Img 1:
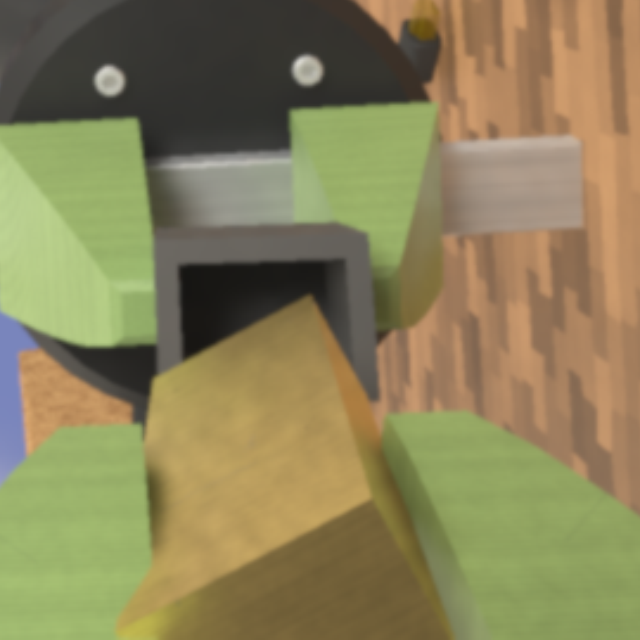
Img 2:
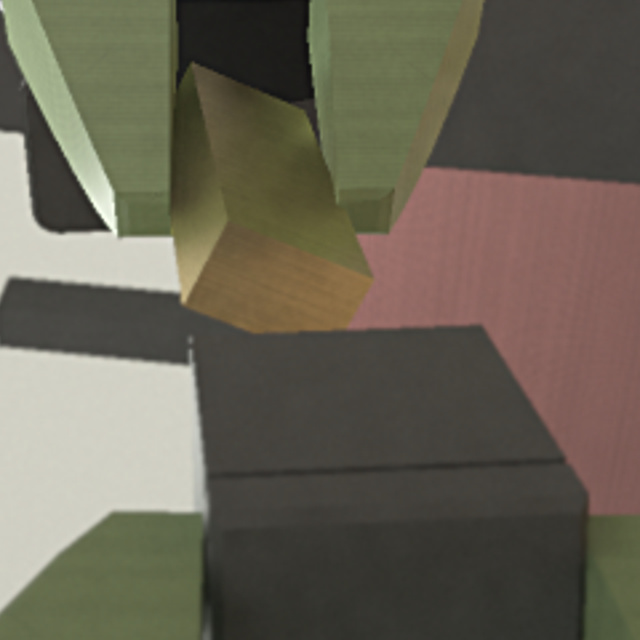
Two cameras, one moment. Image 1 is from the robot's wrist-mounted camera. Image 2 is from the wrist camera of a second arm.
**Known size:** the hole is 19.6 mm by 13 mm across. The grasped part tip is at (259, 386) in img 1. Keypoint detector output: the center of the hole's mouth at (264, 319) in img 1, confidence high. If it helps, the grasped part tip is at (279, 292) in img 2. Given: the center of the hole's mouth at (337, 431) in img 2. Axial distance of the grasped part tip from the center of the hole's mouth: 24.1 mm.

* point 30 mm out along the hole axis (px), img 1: (287, 360)
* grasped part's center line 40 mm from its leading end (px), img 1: (282, 599)
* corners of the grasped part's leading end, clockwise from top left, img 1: (153, 378), (310, 294), (366, 394), (208, 477)
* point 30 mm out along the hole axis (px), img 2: (295, 299)
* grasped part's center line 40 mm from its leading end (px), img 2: (235, 136)
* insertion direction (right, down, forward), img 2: [0.05, 0.16, -0.99]
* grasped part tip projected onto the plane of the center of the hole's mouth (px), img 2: (309, 398)
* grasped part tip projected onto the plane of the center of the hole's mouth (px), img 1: (245, 348)
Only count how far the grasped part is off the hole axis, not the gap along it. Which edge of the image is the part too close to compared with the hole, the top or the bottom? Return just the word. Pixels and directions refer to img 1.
bottom
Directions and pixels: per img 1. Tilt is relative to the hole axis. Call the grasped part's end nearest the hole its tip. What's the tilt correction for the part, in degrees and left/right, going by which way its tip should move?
2° left
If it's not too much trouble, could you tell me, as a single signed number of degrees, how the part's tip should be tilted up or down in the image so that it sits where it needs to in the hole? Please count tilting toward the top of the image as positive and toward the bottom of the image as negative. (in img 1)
-9°
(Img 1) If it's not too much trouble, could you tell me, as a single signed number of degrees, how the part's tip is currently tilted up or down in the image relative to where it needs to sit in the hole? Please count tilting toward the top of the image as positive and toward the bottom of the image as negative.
+9°
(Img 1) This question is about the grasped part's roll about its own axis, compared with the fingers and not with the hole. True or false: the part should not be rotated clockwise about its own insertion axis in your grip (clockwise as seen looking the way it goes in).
False
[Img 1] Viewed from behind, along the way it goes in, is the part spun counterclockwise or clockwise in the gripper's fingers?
counterclockwise
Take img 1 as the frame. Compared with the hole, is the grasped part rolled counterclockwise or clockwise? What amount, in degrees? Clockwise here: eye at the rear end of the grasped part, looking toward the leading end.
counterclockwise, 27 deg
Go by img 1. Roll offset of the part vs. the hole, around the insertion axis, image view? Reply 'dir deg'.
ccw 27
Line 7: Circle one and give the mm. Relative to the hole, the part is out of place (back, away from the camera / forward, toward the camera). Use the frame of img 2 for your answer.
Forward, toward the camera, 4 mm
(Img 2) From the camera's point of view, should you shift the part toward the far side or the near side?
The far side
